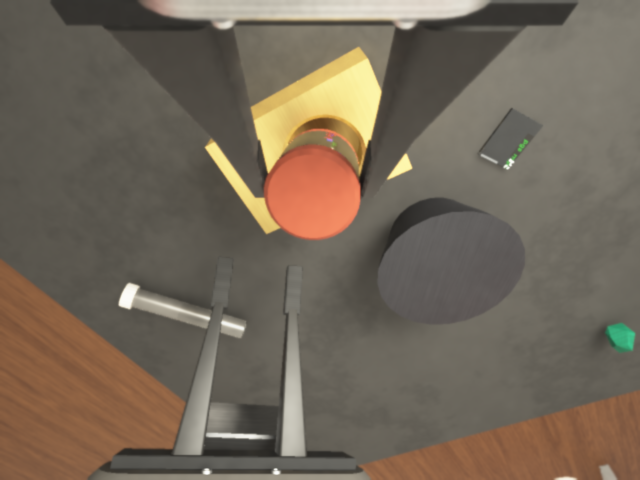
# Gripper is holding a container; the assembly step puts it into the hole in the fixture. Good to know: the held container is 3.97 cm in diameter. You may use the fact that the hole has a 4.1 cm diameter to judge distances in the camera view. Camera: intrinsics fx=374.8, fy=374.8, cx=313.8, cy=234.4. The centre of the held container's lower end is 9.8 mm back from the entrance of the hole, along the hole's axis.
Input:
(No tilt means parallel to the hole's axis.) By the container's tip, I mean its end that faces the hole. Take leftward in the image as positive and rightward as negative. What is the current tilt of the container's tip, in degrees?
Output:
-5°

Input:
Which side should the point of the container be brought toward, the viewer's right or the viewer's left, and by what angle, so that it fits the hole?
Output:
The viewer's left, 5°

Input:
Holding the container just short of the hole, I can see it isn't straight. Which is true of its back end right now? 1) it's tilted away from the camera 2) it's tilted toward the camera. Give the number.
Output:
2

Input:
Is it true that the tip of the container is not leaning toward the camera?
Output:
Yes

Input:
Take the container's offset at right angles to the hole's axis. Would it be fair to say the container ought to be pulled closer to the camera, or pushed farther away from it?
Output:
pulled

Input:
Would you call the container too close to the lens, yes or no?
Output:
No
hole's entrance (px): x=324, y=157
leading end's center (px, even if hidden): x=319, y=167
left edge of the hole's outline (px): x=286, y=159
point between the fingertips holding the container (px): x=314, y=190
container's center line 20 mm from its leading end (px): x=316, y=179
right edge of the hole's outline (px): x=362, y=155
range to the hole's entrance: 20.4 cm
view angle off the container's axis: 16°
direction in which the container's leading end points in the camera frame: [0.09, -0.44, 0.90]
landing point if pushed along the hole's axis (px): x=319, y=160
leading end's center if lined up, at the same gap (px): x=324, y=164
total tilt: 9°
